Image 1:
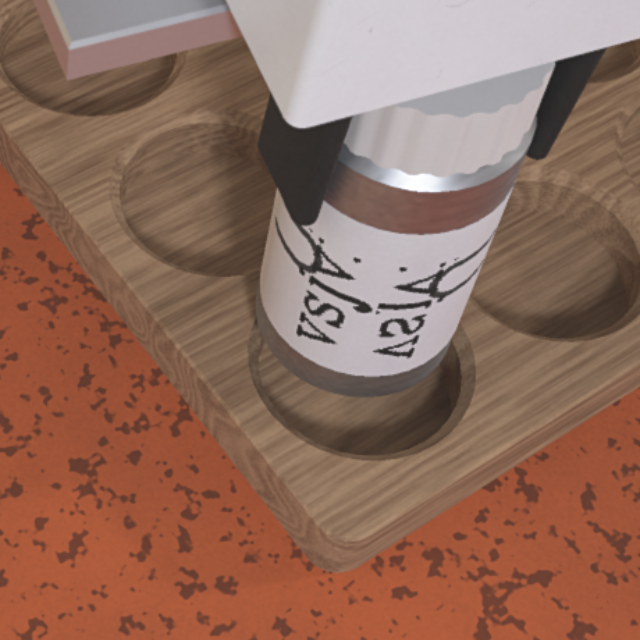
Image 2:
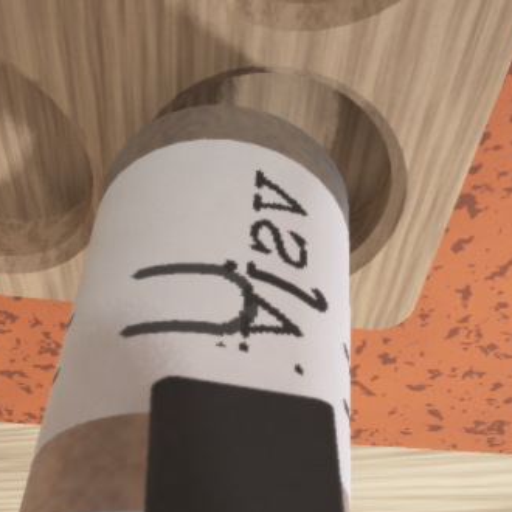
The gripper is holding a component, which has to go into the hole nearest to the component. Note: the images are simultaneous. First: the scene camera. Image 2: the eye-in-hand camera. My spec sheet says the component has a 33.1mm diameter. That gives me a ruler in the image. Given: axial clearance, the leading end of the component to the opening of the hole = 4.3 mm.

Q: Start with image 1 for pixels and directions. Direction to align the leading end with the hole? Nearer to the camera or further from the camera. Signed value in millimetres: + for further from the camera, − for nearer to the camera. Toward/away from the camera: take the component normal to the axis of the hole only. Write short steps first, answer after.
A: Image 1: leading end at [352, 318], hole at [361, 359]
Image 2: leading end at [226, 209], hole at [266, 200]
Let g be the gap along the axis, d the offset away from image 1's camera, and s the offset to the right in image 1
s ≈ -3.5 mm
In image 1 it looks 6.0 mm out along the axis: 0.55 g + 0.83 d + 0.01 s = 6.0
In image 2 it looks 1.5 mm out along the axis: 0.62 g - 0.63 d - 0.46 s = 1.5
Solving: g = 4.3 mm, d = 4.4 mm
Final answer: -4.4
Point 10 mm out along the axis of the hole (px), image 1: [372, 326]
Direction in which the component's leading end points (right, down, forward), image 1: [-0.05, 0.55, 0.84]
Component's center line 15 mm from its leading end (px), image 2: [216, 288]
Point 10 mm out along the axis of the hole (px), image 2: [262, 249]
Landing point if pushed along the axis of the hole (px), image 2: [228, 188]
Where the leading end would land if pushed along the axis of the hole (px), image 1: [348, 332]

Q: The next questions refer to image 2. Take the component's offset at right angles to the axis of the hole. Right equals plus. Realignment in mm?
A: 5.5 mm

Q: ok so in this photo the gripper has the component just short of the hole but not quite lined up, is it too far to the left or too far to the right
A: too far to the left

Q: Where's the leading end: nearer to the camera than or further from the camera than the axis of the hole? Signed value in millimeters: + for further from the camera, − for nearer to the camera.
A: -1.3
